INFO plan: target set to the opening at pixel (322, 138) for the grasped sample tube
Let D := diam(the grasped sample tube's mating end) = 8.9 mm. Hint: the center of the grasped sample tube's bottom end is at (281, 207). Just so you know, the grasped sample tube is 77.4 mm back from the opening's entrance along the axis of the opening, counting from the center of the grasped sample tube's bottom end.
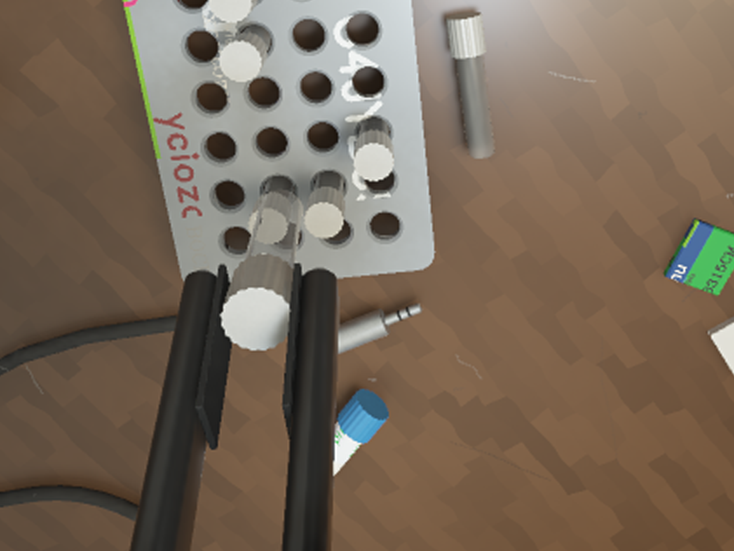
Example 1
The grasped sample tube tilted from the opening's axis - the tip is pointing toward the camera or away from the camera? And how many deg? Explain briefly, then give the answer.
If it were straight, the grasped sample tube would be seen about 24° from end-on
It's seen about 23° from end-on
Its tail end leans 24 - 23 = 1° toward the camera, so its tip points away from the camera
Answer: away, 1 degree
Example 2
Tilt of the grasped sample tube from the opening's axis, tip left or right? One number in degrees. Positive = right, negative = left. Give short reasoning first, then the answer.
Tip at (281, 207)
30 mm back along its center line: (267, 273)
If it were straight, that would be at (261, 276)
The difference has a component of 4.4 px right
At about 5.81 px/mm, that's 4.4 / 5.81 = 0.8 mm
Its tail end leans asin(0.8 / 30) = 2° that way, so its tip points left
Answer: -2
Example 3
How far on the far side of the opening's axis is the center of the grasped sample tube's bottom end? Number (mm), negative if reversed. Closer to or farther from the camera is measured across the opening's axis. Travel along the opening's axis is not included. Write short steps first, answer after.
Tip at (281, 207), opening at (322, 138)
Gap along the axis ≈ 77.4 mm
Pushed straight in, it lands at (310, 104)
Its miss has a component of 29.9 px toward the camera
Scale that way ≈ 3.15 px/mm
Offset = 29.9 / 3.15 = 9.5 mm
Answer: -9.5
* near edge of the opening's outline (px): (326, 123)
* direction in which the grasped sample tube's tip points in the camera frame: [-0.05, -0.31, 0.95]
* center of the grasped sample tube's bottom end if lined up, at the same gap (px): (298, 253)
